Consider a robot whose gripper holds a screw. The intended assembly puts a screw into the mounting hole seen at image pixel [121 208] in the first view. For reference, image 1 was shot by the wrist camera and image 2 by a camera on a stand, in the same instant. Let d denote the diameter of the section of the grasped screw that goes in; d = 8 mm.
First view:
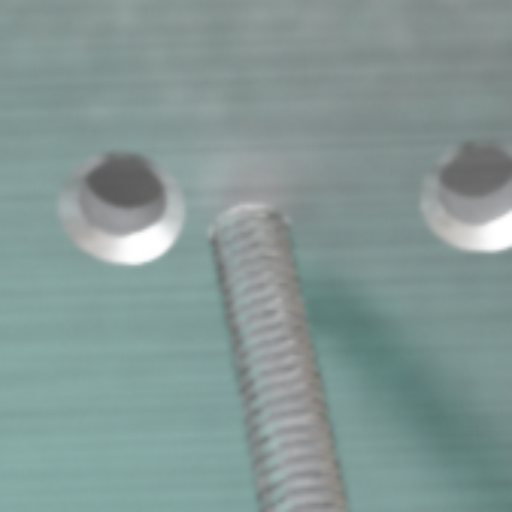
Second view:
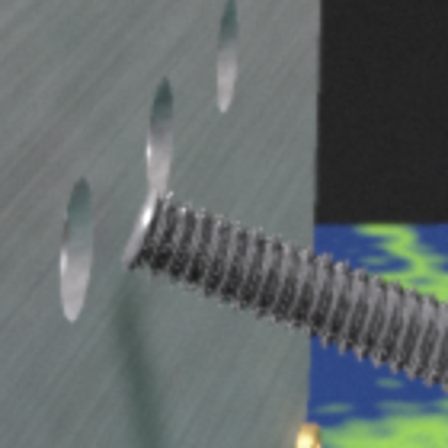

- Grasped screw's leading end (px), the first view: (249, 230)
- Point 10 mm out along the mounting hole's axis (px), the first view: (114, 260)
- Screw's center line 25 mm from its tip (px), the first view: (291, 443)
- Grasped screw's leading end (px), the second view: (136, 227)
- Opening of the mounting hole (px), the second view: (77, 249)
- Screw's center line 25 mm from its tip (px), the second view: (405, 330)
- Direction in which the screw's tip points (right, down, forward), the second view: [-0.93, -0.36, 0.00]
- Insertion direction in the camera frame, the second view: [-0.97, -0.06, 0.23]
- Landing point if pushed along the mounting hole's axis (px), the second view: (108, 225)
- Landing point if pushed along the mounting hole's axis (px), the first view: (249, 217)
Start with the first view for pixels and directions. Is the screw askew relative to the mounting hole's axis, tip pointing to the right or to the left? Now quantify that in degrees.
Left, 10 degrees
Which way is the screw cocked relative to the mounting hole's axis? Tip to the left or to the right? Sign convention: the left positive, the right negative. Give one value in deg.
10
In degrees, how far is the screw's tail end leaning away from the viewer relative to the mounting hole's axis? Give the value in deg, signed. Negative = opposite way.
19
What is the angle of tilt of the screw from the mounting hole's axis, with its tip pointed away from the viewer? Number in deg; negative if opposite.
-19
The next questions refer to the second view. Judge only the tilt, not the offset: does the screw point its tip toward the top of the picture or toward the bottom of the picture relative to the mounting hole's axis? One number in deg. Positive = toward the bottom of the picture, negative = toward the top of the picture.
-16
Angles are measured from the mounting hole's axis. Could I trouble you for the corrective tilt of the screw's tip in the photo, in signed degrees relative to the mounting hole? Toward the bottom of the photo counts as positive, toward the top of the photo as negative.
+16°
